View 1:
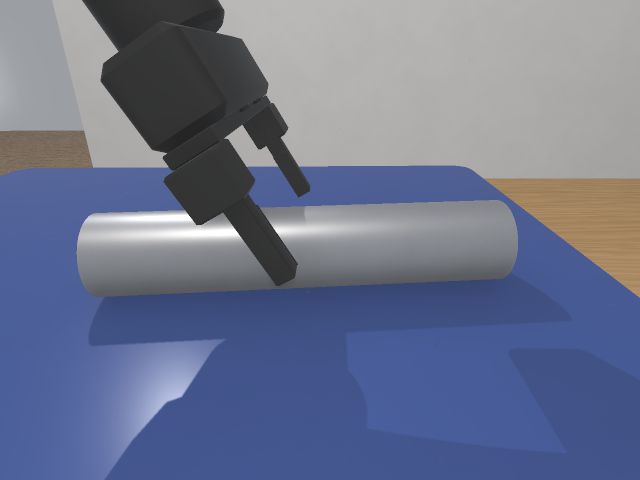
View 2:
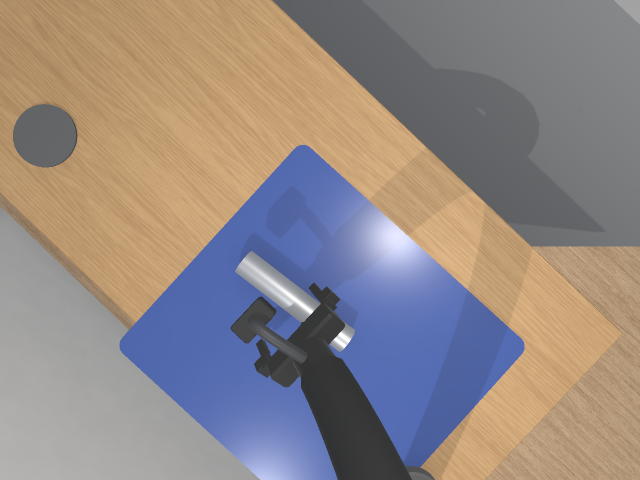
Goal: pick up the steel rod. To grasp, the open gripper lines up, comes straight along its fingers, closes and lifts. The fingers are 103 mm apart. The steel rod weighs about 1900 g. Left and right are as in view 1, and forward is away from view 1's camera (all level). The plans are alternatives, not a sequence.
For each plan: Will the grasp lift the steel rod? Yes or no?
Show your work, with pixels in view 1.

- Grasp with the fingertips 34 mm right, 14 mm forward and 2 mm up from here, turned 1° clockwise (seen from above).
Open fingertips: (363, 250) and (355, 185)
Their height above the table: 25 mm
Way in: a finger hits the steel rod at (344, 236).
Answer: No

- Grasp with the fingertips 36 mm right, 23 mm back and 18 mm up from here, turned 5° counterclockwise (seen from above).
Open fingertips: (356, 176) and (395, 252)
Their height above the table: 41 mm
Way in: clear.
The fingers overlap it by 1 mm from their tips.
They meet a corner or a slope.
That's too steep for friction to hold.
Answer: No
